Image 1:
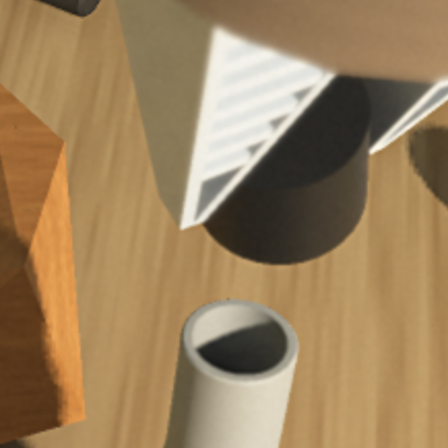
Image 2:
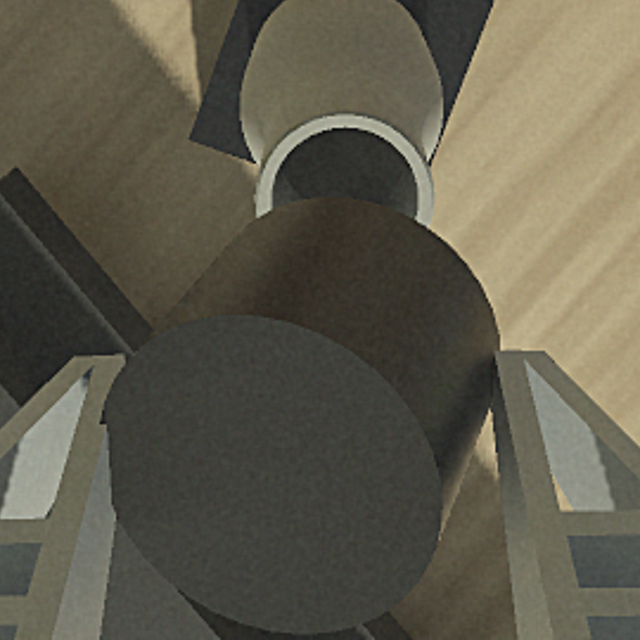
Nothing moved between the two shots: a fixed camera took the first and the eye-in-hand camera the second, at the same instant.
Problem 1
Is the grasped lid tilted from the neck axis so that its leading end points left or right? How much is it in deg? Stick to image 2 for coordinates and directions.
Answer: right, 17°
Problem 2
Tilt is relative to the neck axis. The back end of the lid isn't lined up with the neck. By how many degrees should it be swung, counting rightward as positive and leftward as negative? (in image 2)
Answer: +17°
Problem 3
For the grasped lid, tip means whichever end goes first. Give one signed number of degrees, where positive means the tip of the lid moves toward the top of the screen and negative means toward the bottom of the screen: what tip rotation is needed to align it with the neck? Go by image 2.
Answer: -9
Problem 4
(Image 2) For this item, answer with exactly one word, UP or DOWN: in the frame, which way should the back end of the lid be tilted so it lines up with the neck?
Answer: UP
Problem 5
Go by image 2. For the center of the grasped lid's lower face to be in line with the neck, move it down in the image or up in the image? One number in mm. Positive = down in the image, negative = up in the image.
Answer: -2.2
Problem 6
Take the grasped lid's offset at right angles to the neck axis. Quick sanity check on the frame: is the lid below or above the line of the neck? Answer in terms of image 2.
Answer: Below
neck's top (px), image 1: x=240, y=339
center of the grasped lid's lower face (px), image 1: x=280, y=191
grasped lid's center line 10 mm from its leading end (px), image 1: x=278, y=141
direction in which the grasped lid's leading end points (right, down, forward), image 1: [0.05, 0.50, 0.86]
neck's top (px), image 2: x=345, y=199
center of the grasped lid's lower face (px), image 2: x=350, y=337
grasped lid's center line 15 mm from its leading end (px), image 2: x=270, y=471
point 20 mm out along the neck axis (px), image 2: x=347, y=276
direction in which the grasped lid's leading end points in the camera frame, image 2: [0.28, -0.31, 0.91]
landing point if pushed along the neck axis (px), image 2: x=346, y=226
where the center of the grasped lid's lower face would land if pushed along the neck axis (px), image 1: x=251, y=350
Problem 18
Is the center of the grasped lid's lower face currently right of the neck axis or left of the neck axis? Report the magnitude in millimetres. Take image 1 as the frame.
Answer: right, 1.6 mm
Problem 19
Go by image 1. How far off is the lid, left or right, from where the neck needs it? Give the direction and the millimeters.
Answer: 1.6 mm right
